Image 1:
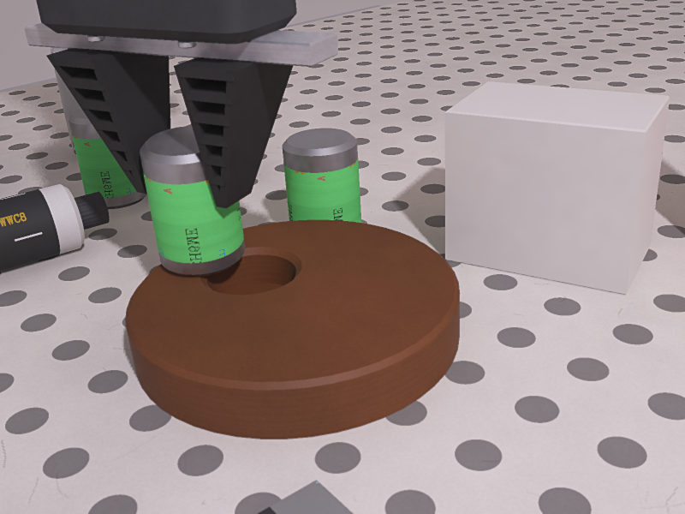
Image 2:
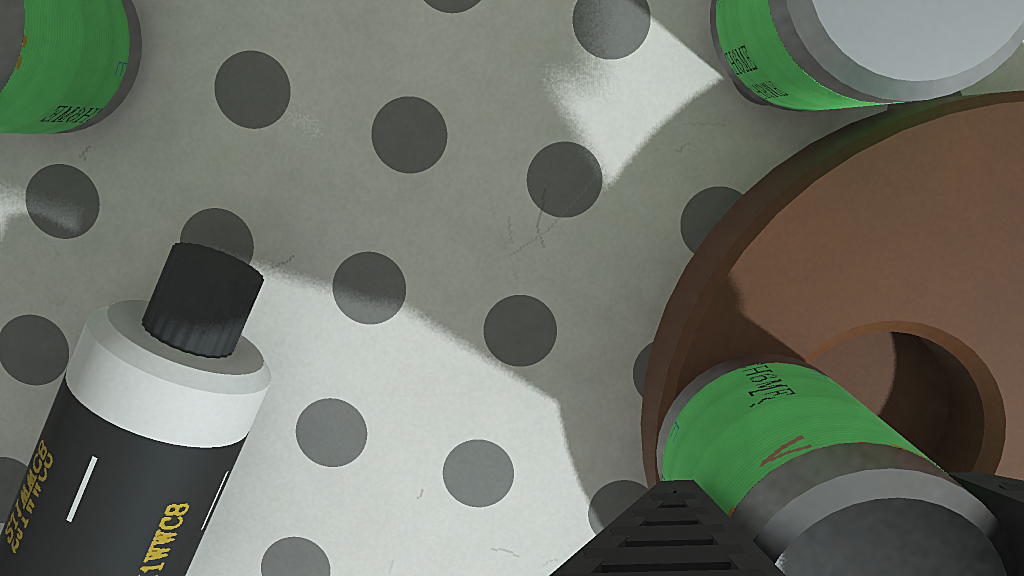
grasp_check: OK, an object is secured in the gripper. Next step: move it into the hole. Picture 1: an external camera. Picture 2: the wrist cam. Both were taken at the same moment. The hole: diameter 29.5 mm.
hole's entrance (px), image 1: (251, 269)
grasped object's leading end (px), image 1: (203, 257)
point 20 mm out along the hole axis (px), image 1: (244, 213)
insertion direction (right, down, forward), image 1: [0.06, 0.89, 0.45]
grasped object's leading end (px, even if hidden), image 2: (753, 446)
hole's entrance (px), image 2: (887, 435)
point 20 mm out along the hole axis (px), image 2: (953, 490)
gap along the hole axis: 0.9 mm
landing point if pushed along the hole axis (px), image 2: (751, 443)
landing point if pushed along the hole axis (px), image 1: (203, 260)
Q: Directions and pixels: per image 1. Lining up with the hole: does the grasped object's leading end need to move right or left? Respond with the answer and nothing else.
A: right
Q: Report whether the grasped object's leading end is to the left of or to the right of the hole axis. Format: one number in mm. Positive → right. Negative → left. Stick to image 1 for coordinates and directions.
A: -15.0
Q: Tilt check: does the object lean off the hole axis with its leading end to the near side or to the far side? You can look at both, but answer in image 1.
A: far side
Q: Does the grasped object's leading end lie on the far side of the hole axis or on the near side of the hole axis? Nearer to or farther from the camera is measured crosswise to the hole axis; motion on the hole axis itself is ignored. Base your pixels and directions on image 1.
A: far side
